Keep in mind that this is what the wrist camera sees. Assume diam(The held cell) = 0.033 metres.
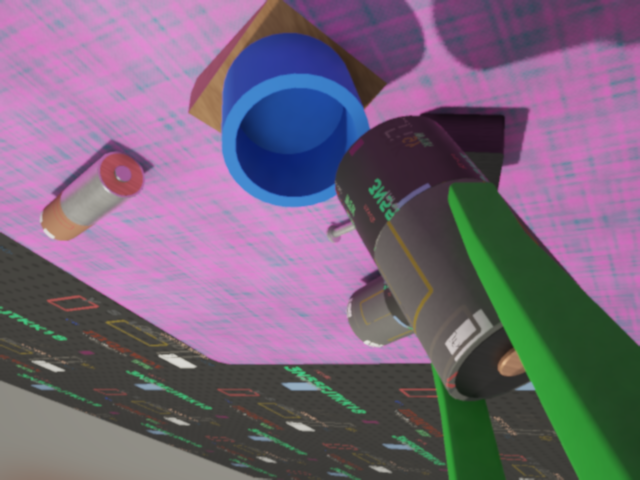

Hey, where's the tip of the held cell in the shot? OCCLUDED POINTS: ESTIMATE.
[392, 168]
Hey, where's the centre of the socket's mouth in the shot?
[297, 146]
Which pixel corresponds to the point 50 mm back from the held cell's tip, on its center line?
[493, 311]
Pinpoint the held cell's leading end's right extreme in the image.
[447, 142]
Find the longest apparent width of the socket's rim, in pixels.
123 px
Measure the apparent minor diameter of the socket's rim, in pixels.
108 px
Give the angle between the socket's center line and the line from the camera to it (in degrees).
29 deg
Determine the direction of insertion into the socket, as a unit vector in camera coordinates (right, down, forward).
[-0.12, -0.61, 0.78]
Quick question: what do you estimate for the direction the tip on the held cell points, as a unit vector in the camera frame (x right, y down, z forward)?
[-0.34, -0.68, 0.65]
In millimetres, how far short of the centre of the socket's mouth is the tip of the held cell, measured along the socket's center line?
13.8 mm
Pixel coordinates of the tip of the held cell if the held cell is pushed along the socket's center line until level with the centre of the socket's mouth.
[381, 143]
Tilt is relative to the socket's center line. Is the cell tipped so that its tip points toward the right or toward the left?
Its tip points toward the left.
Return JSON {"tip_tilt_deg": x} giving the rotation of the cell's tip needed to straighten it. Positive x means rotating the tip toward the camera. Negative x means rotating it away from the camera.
{"tip_tilt_deg": -11}
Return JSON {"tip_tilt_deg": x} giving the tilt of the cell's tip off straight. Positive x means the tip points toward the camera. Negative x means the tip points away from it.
{"tip_tilt_deg": 11}
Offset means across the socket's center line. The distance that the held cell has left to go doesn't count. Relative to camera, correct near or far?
Near
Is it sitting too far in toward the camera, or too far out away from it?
Too far out away from it
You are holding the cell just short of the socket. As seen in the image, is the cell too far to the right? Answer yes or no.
Yes
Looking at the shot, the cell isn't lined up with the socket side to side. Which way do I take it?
Left
